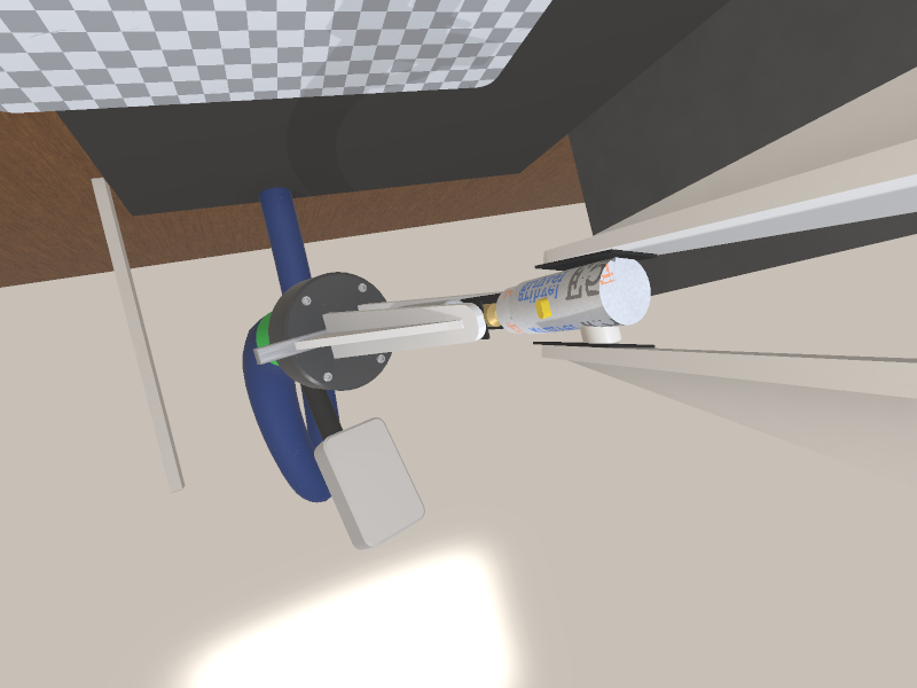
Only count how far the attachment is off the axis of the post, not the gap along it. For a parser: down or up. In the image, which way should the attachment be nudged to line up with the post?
down
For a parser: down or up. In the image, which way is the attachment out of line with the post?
up
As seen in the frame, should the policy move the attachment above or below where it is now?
Below
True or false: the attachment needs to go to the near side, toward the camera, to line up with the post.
False
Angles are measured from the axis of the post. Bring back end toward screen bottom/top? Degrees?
Toward screen bottom, 4°
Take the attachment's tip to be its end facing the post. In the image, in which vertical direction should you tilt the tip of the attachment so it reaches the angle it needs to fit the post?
Up
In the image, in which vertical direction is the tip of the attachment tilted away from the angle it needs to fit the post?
Down
